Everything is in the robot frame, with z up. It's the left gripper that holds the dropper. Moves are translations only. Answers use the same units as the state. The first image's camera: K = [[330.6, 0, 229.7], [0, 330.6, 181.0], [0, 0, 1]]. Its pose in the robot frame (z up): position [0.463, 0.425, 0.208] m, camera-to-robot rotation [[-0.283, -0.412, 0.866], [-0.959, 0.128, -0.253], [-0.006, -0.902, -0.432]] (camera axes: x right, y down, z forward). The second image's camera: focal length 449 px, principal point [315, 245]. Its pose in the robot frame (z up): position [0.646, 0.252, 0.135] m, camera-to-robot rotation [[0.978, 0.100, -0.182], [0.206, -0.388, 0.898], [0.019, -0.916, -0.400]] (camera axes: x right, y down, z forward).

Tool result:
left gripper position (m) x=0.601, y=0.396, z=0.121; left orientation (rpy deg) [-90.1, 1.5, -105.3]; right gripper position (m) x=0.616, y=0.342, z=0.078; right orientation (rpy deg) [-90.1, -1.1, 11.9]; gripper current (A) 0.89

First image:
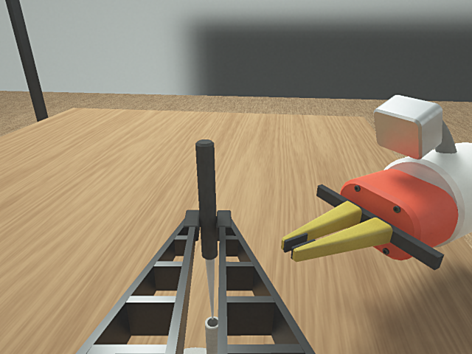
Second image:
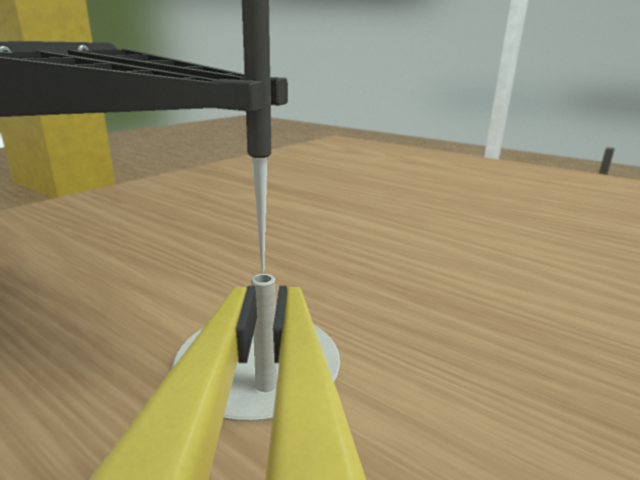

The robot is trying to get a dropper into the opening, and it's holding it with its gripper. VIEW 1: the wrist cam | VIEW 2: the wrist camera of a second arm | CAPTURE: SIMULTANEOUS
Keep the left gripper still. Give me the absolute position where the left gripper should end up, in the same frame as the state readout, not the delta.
x=0.601, y=0.396, z=0.121
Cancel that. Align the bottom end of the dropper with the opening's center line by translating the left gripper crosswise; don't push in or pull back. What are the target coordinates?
x=0.601, y=0.396, z=0.121
